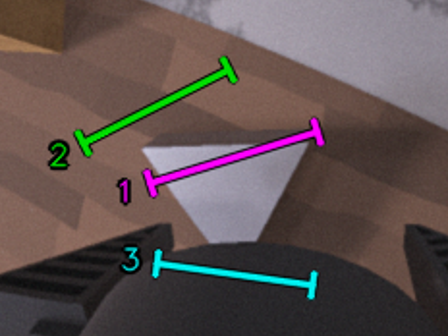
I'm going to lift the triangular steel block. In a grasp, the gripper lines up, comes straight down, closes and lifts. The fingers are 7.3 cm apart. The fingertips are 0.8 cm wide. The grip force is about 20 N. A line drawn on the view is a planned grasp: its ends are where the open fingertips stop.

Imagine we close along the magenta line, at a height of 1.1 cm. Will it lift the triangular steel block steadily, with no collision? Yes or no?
Yes
